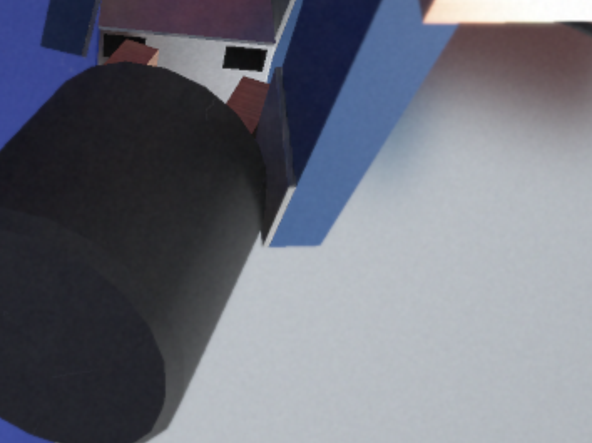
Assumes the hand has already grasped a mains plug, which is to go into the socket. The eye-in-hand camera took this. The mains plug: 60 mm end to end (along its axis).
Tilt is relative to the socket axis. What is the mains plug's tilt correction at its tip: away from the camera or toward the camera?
The tip needs 9° toward the camera.
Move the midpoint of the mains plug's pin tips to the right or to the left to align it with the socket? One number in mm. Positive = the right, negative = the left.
-2.6
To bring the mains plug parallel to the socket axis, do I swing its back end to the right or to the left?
right
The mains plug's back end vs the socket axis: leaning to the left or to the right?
left
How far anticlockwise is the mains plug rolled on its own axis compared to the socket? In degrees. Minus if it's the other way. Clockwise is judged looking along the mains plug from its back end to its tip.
0
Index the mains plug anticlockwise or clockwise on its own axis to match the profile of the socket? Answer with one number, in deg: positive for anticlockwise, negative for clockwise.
0
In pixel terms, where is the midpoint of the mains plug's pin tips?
[192, 114]
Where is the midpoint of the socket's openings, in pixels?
[178, 92]
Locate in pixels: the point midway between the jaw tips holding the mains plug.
[118, 197]
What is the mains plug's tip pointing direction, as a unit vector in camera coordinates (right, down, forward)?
[0.38, -0.54, 0.76]
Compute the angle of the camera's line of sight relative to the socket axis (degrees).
40°
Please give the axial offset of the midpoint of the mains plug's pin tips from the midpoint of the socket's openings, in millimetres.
6.6 mm
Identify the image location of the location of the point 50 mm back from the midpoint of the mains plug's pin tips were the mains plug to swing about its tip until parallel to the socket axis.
[192, 349]
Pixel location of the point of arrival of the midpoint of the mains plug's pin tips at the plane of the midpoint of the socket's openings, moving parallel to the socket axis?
[192, 90]
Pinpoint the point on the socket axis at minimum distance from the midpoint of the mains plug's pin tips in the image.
[178, 116]
